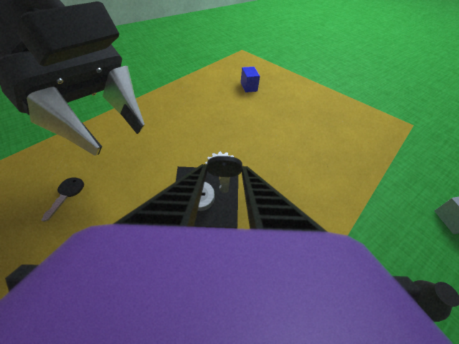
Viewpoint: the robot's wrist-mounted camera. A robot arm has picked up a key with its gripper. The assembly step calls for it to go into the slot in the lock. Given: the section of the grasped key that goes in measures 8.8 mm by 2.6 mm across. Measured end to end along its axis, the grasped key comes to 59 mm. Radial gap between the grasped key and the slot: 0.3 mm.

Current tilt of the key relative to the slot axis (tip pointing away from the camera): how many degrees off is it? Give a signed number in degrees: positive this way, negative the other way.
-2
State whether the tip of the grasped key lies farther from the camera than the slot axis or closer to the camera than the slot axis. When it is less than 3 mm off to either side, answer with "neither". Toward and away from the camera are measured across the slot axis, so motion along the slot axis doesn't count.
closer
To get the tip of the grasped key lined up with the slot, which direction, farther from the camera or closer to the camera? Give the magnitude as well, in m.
0.0039 m farther
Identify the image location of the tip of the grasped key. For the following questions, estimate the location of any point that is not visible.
(223, 191)
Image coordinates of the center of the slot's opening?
(200, 193)
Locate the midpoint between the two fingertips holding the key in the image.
(224, 169)
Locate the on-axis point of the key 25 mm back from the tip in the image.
(224, 179)
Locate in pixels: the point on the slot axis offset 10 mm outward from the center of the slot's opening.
(199, 190)
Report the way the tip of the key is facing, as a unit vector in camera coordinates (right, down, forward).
[-0.05, 0.47, 0.88]
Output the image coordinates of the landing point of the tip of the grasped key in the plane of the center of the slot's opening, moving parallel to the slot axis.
(223, 195)
